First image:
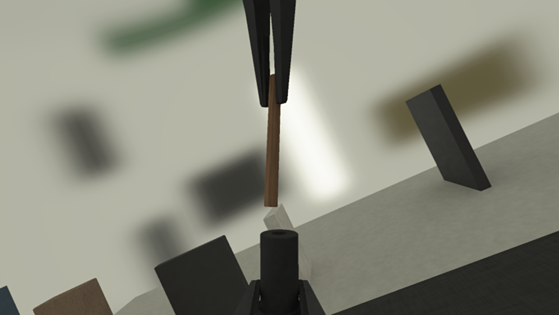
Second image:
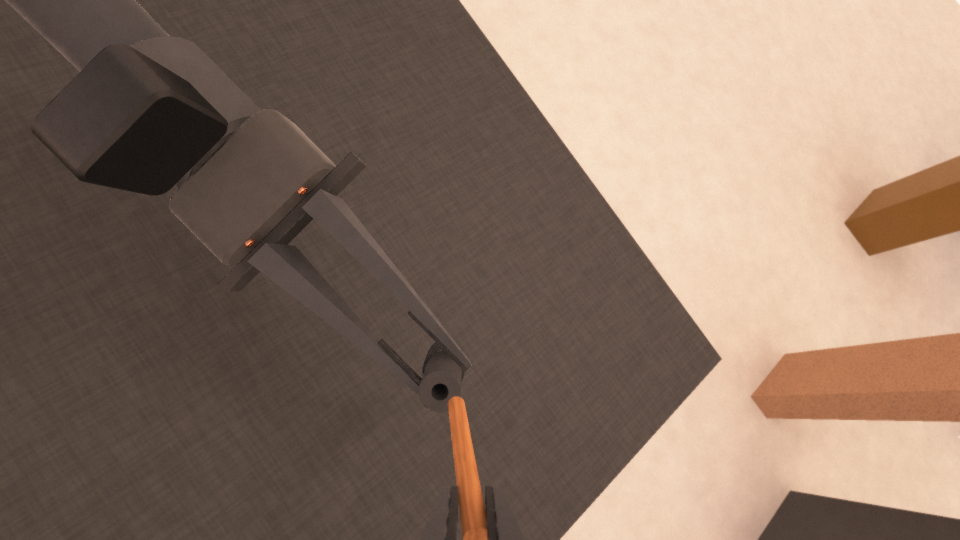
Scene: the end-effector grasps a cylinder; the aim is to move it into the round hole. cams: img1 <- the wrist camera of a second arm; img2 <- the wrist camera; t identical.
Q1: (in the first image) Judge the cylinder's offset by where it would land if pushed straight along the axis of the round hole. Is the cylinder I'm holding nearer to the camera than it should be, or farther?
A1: It's farther than it should be.

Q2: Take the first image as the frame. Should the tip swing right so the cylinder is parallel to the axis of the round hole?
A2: Yes

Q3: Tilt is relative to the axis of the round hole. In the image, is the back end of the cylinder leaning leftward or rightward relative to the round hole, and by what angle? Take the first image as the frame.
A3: Rightward, 2°

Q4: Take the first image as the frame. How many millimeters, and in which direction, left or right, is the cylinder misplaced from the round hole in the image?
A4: 4.1 mm, left

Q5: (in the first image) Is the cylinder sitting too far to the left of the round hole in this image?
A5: Yes

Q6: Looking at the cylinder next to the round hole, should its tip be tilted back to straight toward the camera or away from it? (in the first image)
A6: Its tip should be tilted back away from the camera.

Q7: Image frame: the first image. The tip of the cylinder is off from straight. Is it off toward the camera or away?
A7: toward
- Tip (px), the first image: (270, 206)
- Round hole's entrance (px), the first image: (279, 233)
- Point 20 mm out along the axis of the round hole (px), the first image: (278, 191)
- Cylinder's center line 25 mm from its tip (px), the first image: (272, 158)
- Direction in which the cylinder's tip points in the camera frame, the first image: [-0.03, 0.98, -0.22]
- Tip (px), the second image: (456, 404)
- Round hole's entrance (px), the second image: (439, 392)
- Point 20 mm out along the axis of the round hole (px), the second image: (437, 407)
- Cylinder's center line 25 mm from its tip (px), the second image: (461, 437)
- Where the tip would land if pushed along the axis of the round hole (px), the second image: (456, 394)
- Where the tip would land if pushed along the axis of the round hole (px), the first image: (270, 230)
